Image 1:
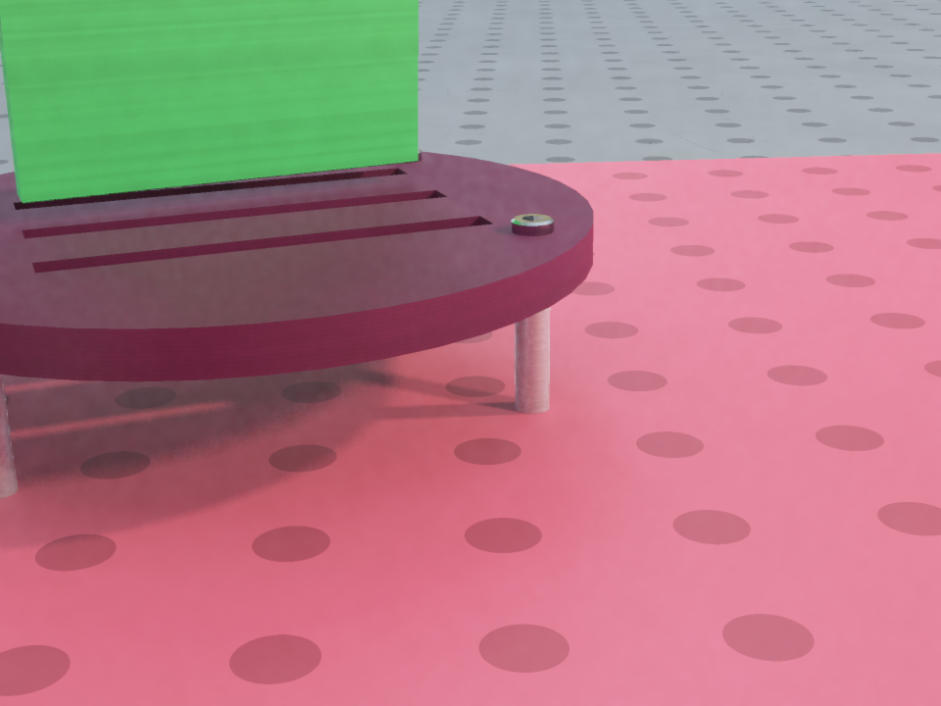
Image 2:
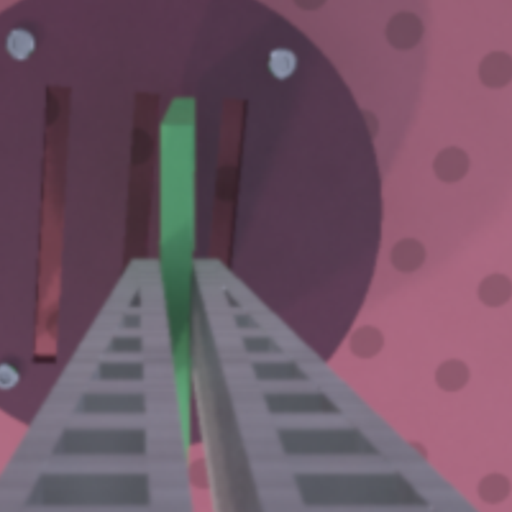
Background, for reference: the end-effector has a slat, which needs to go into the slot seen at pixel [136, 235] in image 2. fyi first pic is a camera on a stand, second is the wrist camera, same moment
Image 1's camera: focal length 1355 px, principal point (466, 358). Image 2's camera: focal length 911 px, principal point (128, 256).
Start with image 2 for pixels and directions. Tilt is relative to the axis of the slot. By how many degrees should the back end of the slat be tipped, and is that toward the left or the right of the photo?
5°, toward the right.
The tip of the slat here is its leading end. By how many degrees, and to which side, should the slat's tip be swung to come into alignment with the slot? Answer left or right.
5 degrees, left
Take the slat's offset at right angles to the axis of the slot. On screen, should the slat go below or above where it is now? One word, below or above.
above
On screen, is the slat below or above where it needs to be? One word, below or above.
below
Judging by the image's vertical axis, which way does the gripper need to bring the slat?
Up
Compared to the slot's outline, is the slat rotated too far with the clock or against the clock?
against
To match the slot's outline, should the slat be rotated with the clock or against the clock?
with
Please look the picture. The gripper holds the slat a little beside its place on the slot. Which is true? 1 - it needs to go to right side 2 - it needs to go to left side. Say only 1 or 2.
2
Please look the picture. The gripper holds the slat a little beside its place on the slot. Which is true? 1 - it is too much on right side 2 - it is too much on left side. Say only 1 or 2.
1
